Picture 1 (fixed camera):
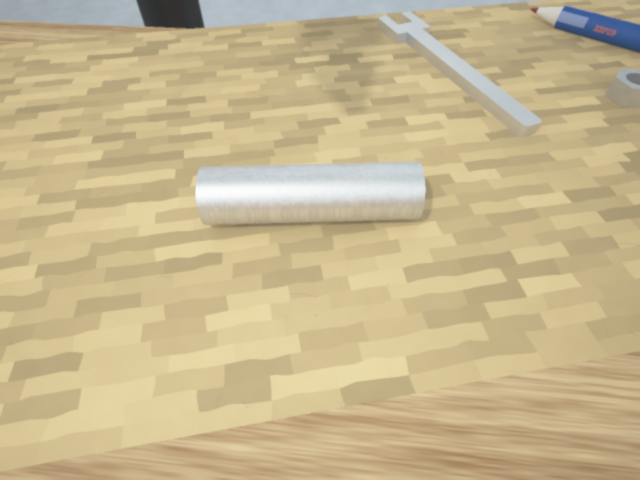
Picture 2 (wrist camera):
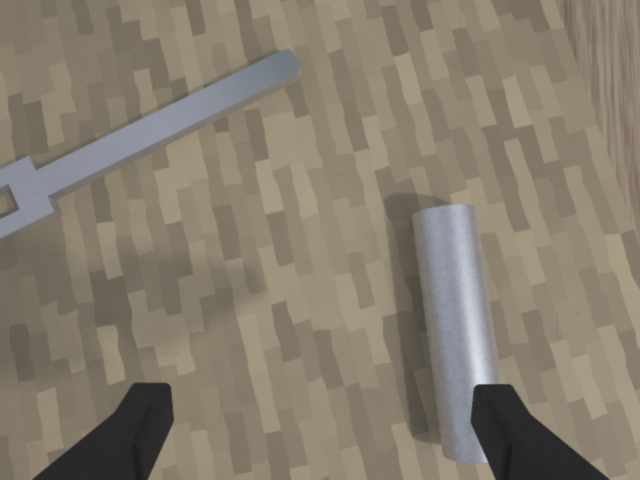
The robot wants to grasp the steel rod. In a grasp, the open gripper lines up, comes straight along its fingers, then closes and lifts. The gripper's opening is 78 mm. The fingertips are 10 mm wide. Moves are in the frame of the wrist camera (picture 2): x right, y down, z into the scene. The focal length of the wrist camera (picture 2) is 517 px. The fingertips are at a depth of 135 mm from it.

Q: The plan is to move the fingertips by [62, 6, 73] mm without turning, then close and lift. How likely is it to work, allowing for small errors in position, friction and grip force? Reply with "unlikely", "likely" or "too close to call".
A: unlikely

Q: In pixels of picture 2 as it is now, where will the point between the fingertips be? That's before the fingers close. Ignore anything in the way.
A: [474, 360]
